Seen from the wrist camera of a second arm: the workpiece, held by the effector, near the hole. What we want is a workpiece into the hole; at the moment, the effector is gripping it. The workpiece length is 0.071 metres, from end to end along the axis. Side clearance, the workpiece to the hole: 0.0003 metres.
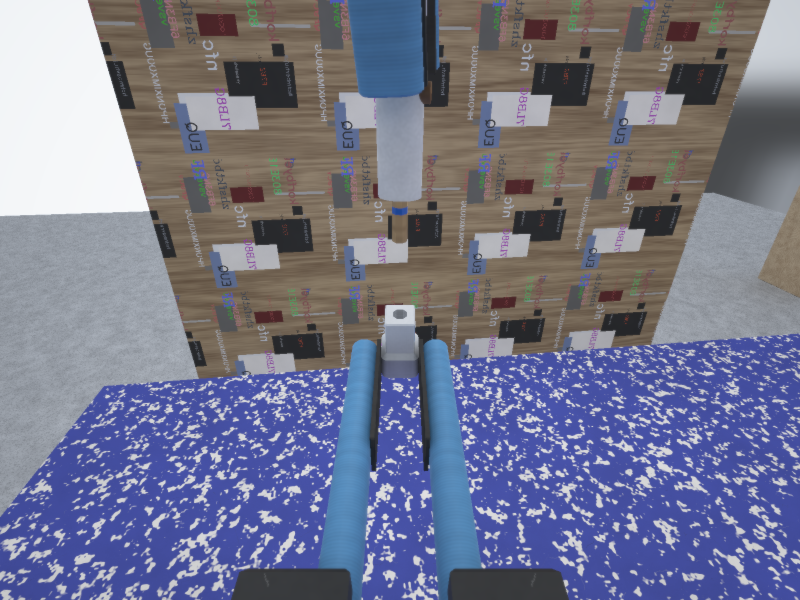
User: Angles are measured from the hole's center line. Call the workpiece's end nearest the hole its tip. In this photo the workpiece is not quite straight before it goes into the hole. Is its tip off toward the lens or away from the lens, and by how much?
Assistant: Toward the lens, 9°
